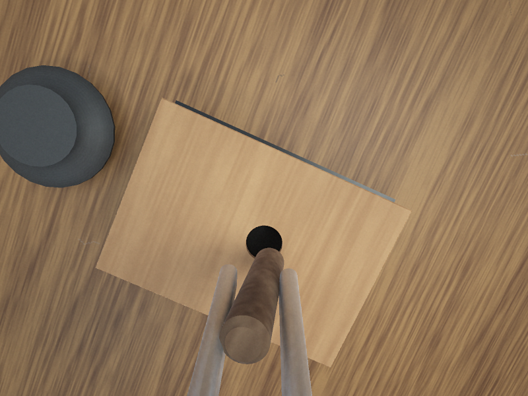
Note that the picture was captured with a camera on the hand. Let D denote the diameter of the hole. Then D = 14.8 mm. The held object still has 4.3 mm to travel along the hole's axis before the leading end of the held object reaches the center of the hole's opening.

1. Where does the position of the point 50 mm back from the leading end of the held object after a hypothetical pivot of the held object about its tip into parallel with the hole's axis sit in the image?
(272, 335)
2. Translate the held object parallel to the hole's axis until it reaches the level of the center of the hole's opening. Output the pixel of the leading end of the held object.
(269, 257)
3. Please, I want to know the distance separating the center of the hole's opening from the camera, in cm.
12.2 cm
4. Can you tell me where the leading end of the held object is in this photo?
(269, 260)
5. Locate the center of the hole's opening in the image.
(264, 243)
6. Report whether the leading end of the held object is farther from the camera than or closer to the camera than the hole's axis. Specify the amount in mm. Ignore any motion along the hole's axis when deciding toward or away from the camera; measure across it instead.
Farther, 5.7 mm
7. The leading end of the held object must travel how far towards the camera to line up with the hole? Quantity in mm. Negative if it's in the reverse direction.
5.7
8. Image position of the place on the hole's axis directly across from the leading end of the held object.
(264, 246)
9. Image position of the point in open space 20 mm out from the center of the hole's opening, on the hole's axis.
(263, 260)
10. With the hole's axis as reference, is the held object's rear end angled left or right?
Left
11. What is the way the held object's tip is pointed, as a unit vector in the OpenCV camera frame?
[0.13, -0.12, 0.98]
